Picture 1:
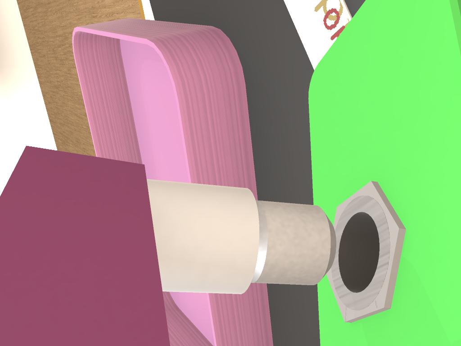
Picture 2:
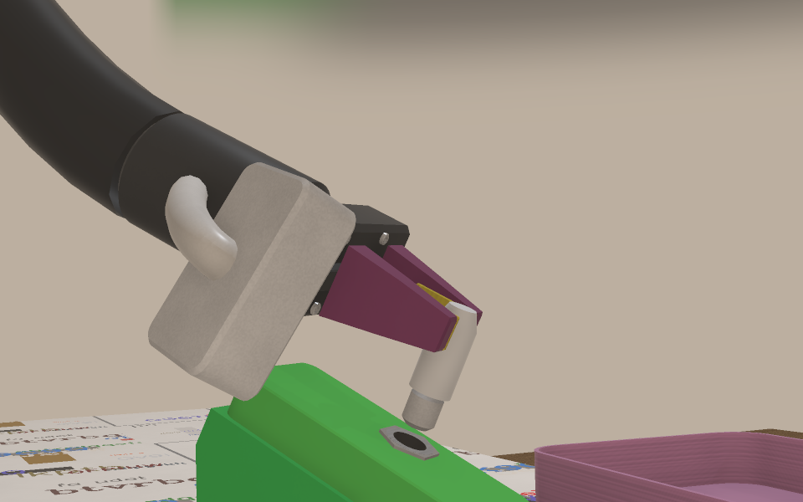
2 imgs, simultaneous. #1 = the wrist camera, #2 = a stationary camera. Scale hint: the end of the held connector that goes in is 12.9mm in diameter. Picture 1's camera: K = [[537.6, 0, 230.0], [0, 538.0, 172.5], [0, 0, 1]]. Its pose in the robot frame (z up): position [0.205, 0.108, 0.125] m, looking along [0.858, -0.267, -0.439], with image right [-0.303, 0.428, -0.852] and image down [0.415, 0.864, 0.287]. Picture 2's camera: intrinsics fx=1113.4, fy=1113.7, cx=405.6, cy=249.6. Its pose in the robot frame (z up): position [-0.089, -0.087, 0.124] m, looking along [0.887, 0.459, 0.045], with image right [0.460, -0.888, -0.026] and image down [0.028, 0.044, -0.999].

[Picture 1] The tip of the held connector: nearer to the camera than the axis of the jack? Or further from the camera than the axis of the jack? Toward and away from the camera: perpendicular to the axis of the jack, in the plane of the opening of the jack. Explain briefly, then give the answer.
Picture 1: tip at (323, 245), jack at (357, 251)
Picture 2: tip at (416, 425), jack at (409, 441)
Let g be the gap along the axis, d the offset away from picture 1's camera, and s the offset downward in picture 1
s ≈ -0.3 mm
In picture 1 it looks 5.5 mm out along the axis: 0.87 g + 0.49 d = 5.5
In picture 2 it looks -0.2 mm across the axis (right is positive): 0.67 d - 0.74 s = -0.2
Solving: g = 6.7 mm, d = -0.6 mm
Answer: nearer

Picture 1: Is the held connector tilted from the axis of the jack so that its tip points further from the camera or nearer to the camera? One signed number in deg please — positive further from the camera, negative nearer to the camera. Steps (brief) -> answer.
Tip at (323, 245)
20 mm back along its center line: (204, 238)
If it were straight, that would be at (205, 229)
The difference has a component of 0.1 px nearer to the camera
At about 1.51 px/mm, that's 0.1 / 1.51 = 0.1 mm
Its back end leans asin(0.1 / 20) = 0° that way
Answer: 0

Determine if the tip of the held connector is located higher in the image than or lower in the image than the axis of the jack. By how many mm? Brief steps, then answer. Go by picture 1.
Tip at (323, 245), jack at (357, 251)
Gap along the axis ≈ 6.7 mm
Pushed straight in, it lands at (360, 250)
Its miss has a component of 1.8 px toward the top of the picture
Scale that way ≈ 6.03 px/mm
Offset = 1.8 / 6.03 = 0.3 mm
Answer: higher, 0.3 mm

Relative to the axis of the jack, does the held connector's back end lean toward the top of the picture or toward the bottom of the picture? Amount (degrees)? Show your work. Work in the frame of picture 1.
Tip at (323, 245)
20 mm back along its center line: (204, 238)
If it were straight, that would be at (205, 229)
The difference has a component of 8.1 px toward the bottom of the picture
At about 6.57 px/mm, that's 8.1 / 6.57 = 1.2 mm
Its back end leans asin(1.2 / 20) = 3° that way, so its tip points toward the top of the picture
Answer: down, 3 degrees
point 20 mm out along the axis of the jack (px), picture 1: (245, 237)
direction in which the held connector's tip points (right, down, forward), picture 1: [0.96, 0.09, 0.27]
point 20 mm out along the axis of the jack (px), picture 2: (431, 393)
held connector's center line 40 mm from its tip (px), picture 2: (455, 326)
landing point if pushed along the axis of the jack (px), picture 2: (409, 441)
